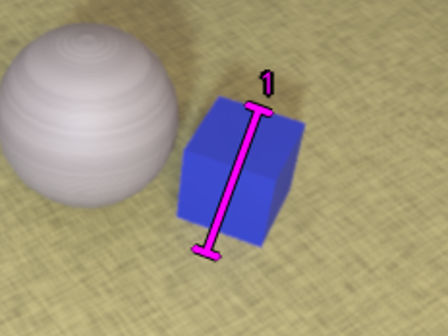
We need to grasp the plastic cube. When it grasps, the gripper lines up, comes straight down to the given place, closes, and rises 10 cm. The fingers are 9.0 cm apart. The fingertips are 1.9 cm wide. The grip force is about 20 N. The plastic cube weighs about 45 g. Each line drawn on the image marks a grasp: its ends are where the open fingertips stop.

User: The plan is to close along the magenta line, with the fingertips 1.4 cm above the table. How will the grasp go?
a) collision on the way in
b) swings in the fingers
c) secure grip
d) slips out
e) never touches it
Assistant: c
